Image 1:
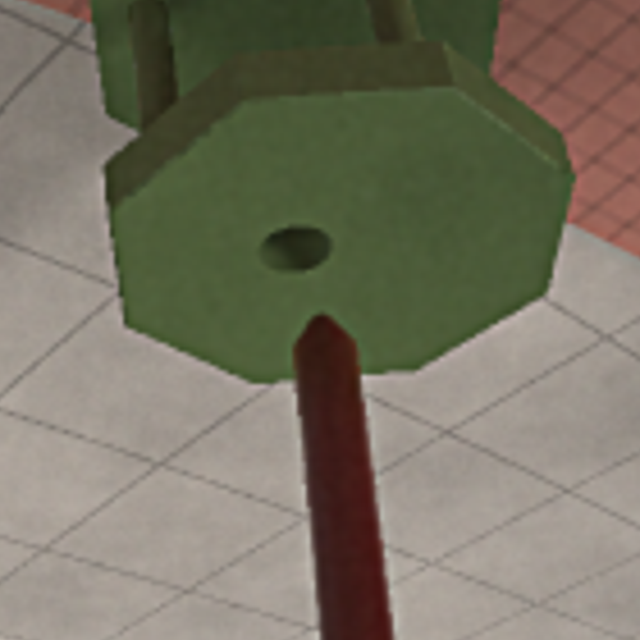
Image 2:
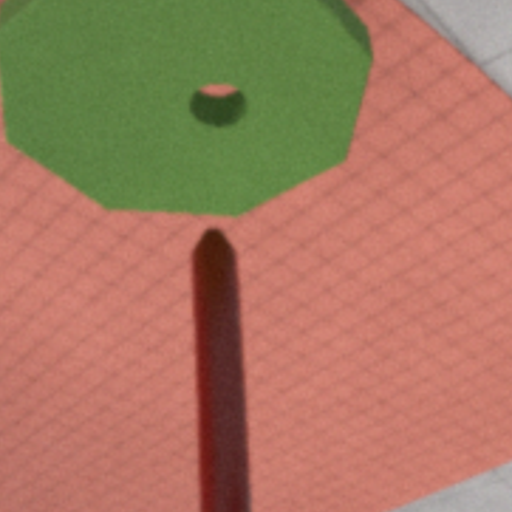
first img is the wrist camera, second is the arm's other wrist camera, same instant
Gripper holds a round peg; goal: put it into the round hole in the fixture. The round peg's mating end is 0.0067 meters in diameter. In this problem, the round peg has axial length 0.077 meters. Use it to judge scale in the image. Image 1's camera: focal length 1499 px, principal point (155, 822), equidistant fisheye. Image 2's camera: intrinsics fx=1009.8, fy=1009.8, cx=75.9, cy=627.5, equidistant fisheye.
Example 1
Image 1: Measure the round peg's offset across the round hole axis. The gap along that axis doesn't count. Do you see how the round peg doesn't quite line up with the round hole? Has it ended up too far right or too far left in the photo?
It's ended up too far right.

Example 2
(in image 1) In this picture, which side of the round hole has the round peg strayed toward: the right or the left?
It has strayed toward the right.

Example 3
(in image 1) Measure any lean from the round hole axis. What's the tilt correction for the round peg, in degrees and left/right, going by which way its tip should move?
2° left

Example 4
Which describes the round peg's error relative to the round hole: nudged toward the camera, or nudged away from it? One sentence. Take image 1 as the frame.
It's nudged toward the camera.

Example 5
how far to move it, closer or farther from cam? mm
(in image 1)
farther, 8.9 mm

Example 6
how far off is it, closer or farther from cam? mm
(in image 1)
closer, 8.9 mm

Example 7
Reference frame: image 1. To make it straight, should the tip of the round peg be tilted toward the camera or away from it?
The tip should be tilted 7° toward the camera.

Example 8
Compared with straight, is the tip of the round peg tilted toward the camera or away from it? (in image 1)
The tip is tilted 7° away from the camera.
